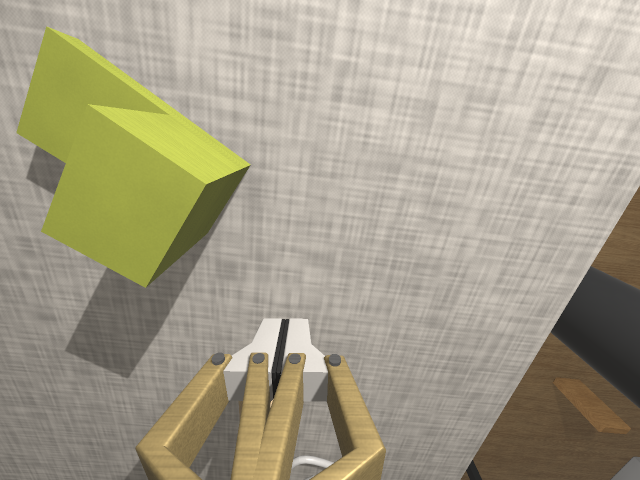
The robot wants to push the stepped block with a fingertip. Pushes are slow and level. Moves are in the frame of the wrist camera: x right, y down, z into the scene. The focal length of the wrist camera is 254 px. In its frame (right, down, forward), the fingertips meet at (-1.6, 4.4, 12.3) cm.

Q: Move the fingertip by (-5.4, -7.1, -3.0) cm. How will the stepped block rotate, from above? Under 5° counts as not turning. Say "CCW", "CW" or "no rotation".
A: CCW

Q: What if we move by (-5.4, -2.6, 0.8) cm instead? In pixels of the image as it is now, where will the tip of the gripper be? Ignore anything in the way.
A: (182, 274)

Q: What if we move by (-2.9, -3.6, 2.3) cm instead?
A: (240, 254)

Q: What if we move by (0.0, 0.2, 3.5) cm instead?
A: (293, 313)
